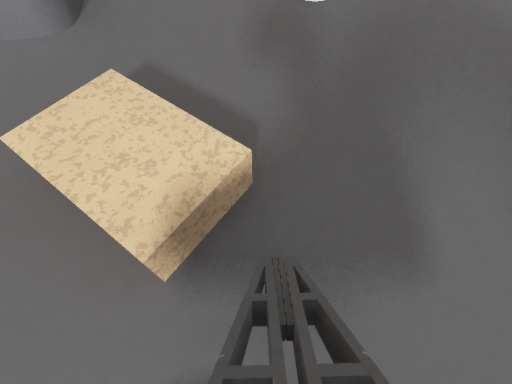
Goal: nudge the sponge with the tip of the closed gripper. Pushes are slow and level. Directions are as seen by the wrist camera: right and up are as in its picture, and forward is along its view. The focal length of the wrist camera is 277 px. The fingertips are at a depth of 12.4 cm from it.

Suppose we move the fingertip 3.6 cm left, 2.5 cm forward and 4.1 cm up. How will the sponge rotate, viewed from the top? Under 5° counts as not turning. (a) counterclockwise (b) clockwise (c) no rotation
a
